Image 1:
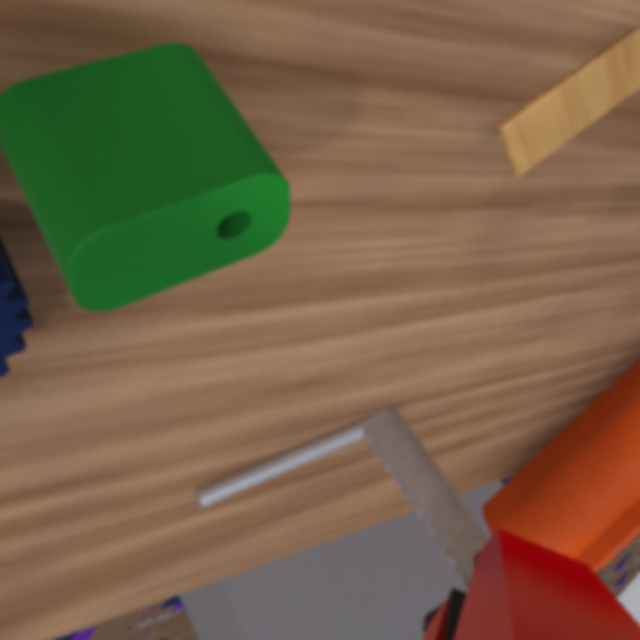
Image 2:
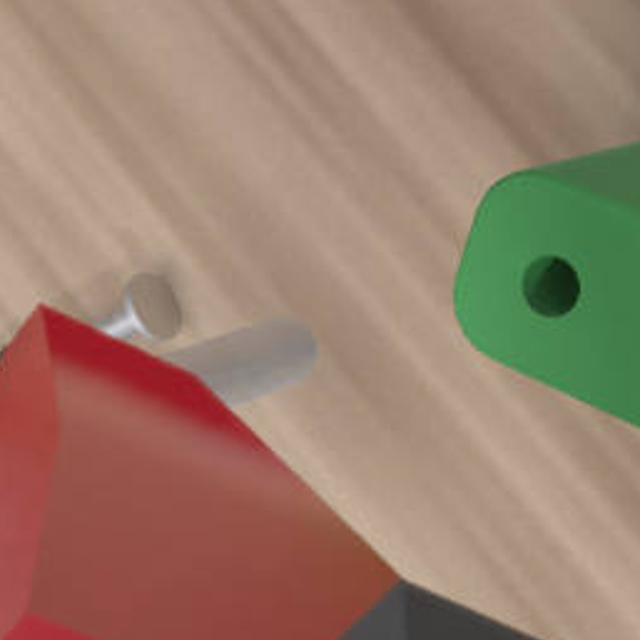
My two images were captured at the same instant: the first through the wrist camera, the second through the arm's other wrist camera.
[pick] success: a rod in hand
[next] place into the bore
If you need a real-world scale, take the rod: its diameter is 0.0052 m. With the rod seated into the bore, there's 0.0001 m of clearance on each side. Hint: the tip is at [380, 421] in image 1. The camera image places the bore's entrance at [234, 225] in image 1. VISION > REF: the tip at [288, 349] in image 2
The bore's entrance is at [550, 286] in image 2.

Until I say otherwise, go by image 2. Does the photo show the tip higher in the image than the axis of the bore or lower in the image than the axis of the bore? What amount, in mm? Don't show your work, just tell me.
higher, 1.8 mm
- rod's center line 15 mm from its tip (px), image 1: [446, 516]
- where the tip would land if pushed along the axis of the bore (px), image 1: [250, 220]
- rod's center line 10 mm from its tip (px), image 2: [208, 377]
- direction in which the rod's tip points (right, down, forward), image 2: [0.66, -0.25, 0.71]
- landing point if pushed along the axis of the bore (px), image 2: [526, 273]
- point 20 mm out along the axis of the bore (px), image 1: [297, 325]
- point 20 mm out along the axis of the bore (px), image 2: [435, 325]
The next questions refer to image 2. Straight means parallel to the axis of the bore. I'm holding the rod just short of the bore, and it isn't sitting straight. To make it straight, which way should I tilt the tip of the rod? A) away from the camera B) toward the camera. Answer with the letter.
A
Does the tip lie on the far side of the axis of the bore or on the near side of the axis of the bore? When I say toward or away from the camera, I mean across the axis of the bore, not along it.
far side
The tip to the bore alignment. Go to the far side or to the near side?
near side
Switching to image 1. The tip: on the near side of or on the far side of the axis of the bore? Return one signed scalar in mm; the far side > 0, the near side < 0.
1.0
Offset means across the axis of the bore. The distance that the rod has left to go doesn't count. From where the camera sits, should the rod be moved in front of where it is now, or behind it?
in front
